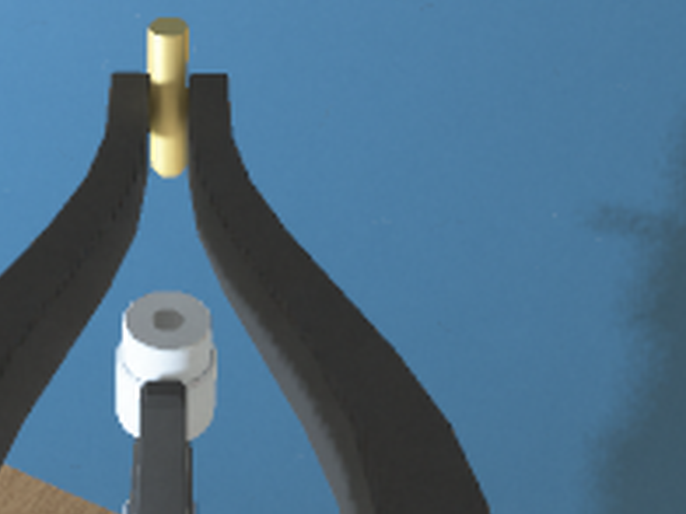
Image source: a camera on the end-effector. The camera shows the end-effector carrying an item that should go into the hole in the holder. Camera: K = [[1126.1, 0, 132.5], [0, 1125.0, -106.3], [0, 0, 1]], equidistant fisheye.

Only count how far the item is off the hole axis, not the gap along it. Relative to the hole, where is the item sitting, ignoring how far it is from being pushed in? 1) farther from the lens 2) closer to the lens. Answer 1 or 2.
2
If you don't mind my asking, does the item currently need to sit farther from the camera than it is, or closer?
farther
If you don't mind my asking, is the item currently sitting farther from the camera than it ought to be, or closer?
closer
